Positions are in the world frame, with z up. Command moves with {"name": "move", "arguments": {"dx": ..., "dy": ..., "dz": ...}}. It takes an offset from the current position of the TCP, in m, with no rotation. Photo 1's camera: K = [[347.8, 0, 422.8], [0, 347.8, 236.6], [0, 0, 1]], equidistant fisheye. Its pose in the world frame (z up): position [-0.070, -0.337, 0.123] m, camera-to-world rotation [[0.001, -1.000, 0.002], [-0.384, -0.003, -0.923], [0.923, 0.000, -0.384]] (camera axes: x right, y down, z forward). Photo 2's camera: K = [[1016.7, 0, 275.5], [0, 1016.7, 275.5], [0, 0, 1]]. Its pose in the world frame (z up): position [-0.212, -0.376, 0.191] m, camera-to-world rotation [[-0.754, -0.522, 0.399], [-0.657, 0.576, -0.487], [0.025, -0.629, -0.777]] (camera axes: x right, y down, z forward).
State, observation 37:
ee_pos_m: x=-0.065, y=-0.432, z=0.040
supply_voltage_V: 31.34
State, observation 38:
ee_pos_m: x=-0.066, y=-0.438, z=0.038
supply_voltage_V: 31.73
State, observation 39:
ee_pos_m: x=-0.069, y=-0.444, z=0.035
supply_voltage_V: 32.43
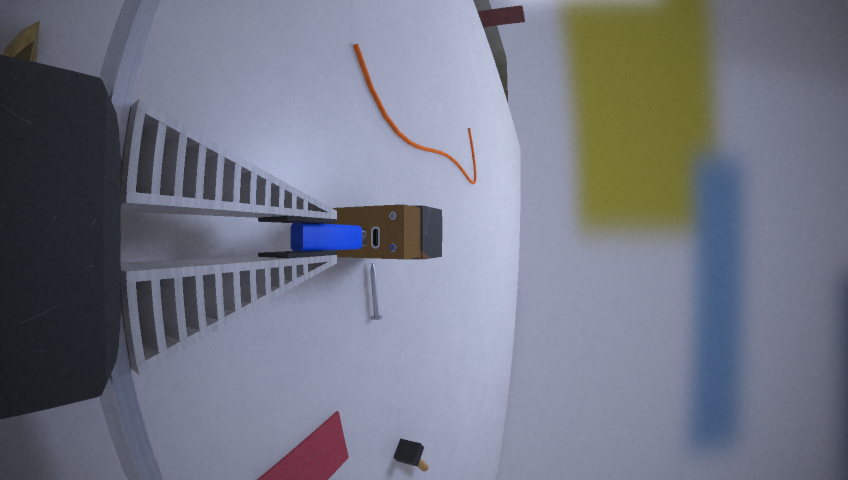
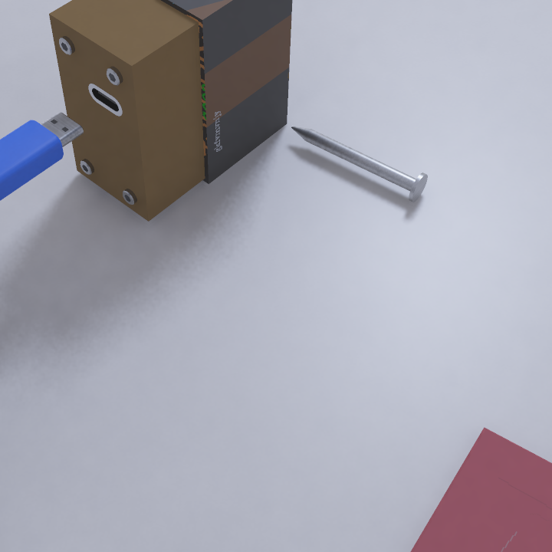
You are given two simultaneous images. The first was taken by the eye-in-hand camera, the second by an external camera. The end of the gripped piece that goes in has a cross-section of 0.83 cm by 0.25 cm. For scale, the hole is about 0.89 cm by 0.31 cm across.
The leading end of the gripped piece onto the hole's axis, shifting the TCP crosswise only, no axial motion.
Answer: {"name": "move", "arguments": {"dx": 0.000, "dy": 0.000, "dz": 0.000}}
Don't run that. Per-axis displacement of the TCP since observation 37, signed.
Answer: x=-0.004, y=-0.012, z=-0.005
